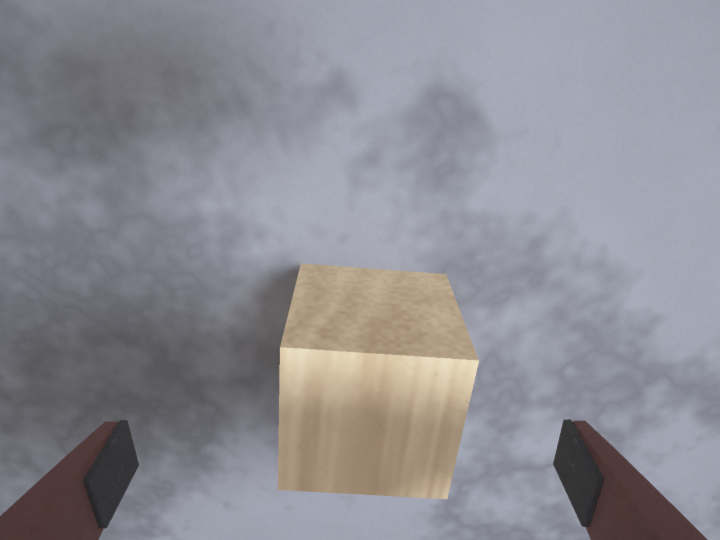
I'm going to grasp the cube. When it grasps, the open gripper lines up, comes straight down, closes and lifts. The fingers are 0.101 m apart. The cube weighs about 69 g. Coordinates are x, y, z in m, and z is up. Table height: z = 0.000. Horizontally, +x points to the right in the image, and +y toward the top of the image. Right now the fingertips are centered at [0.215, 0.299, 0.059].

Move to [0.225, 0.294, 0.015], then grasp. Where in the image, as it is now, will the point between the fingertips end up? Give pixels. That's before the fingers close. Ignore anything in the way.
[381, 351]

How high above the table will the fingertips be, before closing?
0.015 m

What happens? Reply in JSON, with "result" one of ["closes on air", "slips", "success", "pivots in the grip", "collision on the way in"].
{"result": "success"}
